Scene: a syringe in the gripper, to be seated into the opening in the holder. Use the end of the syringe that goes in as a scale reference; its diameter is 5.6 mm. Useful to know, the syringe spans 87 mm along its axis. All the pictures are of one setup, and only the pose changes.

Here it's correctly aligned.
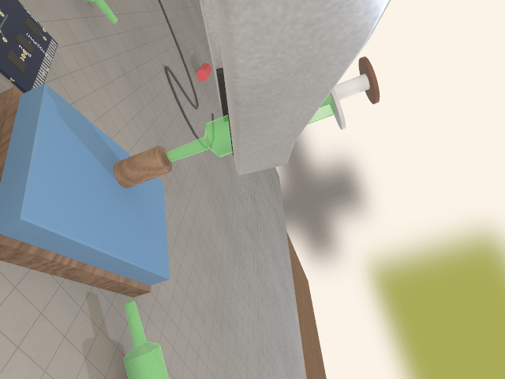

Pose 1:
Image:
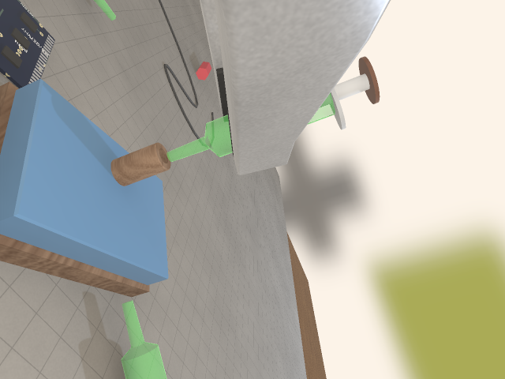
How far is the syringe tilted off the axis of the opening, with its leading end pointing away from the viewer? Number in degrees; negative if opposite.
0
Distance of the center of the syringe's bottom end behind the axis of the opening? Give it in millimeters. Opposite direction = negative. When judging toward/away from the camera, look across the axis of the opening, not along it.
2.2

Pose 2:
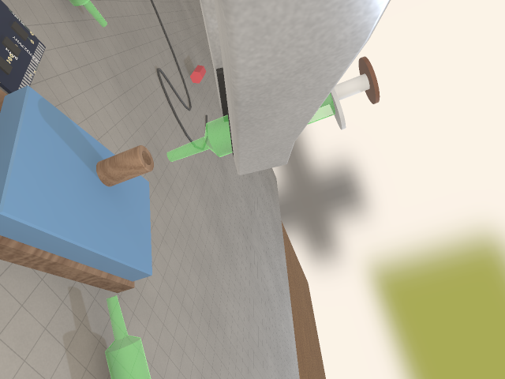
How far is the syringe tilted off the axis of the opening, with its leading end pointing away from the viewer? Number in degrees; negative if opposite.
0
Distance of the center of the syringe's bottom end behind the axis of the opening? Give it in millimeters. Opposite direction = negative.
-3.9

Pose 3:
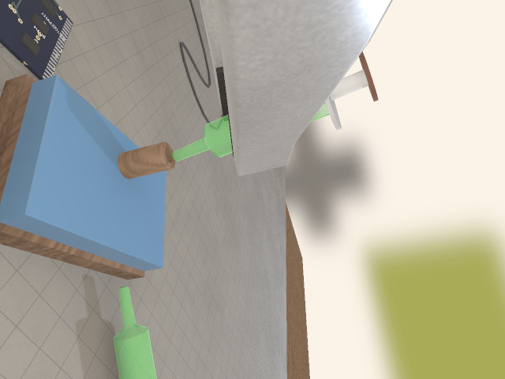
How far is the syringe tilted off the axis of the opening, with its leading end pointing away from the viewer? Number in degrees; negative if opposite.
8
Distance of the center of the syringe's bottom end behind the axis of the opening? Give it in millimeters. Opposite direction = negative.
3.5

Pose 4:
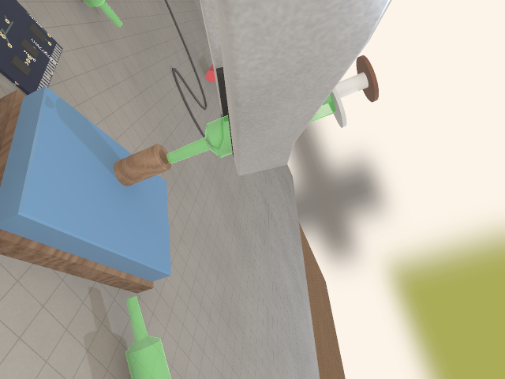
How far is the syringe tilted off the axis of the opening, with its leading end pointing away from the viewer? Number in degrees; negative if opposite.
-5
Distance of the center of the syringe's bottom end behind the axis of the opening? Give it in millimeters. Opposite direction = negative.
-4.8

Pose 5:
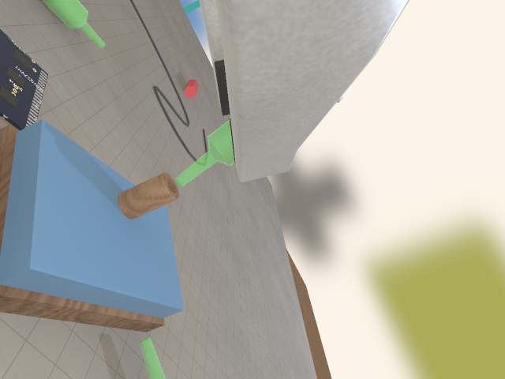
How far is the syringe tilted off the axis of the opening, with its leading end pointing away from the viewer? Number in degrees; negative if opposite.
-8
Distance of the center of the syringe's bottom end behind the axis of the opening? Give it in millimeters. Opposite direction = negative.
-0.1
